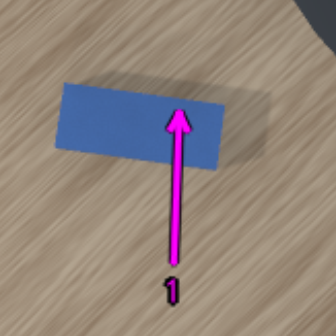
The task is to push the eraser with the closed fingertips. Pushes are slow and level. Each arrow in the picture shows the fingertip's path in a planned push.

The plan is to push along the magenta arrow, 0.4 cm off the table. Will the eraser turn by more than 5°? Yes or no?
Yes
